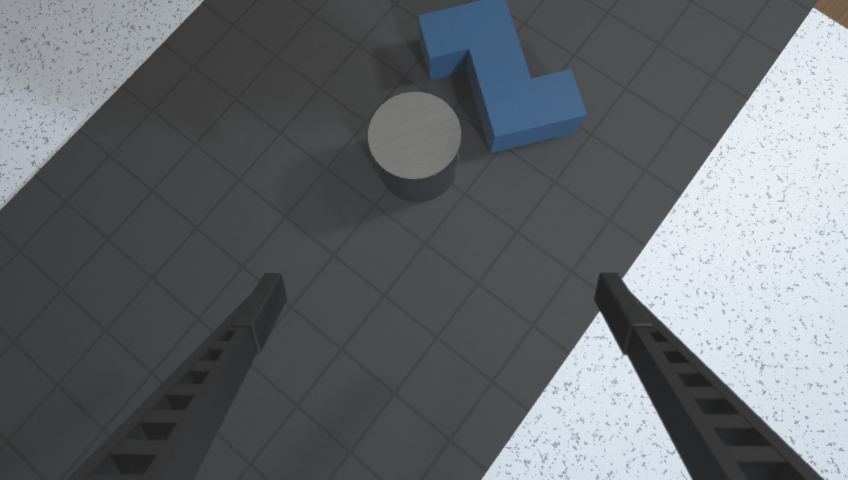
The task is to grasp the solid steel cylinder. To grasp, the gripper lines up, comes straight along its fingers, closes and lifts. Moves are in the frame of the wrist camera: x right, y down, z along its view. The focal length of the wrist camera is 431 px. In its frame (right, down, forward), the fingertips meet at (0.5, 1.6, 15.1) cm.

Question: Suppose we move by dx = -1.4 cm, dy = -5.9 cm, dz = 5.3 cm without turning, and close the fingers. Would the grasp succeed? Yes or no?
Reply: Yes

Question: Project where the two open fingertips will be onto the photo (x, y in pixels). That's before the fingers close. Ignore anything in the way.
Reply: (292, 151) and (521, 149)

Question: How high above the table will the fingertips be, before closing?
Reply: 2.5 cm

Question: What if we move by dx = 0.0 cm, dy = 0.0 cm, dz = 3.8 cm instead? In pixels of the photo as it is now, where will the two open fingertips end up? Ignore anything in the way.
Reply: (312, 277) and (561, 276)

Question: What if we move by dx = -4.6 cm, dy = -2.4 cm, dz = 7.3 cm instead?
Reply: (242, 226) and (450, 224)

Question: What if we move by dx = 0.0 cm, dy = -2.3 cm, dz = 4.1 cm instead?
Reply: (314, 226) and (558, 224)
